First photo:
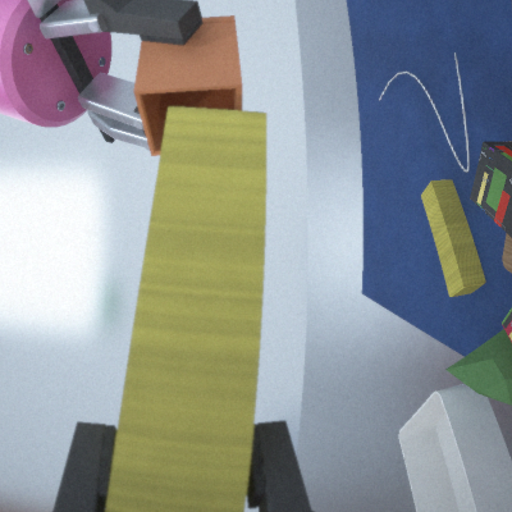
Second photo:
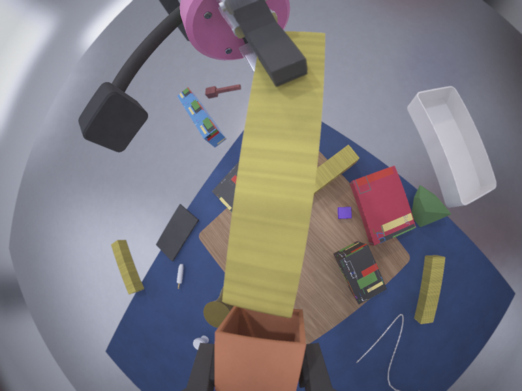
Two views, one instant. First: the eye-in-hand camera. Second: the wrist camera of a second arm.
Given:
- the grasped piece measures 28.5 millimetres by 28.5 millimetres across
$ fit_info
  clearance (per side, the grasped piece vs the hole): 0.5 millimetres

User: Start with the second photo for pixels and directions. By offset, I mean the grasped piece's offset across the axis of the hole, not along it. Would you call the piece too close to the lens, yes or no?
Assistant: No
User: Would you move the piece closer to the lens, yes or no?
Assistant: Yes
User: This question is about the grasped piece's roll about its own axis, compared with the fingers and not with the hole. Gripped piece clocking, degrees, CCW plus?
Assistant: +3°
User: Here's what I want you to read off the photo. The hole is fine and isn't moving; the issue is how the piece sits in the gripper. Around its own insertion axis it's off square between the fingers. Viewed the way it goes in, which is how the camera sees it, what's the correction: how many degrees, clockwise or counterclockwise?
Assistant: 3 degrees clockwise
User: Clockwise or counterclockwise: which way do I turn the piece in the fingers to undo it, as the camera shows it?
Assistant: clockwise
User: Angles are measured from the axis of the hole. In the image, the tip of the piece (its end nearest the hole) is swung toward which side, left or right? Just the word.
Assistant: left
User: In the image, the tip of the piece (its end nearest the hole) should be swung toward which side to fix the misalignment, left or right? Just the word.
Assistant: right
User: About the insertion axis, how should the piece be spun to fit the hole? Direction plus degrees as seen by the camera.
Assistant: CCW 4°
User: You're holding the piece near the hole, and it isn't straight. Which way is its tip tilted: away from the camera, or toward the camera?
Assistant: away
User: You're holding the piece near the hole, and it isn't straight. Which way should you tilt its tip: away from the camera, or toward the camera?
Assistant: toward
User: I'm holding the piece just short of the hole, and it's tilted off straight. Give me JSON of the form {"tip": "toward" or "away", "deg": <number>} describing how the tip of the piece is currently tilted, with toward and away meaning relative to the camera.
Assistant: {"tip": "away", "deg": 6}
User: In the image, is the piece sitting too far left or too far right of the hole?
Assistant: Left
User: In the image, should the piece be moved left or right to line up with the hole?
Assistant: Right
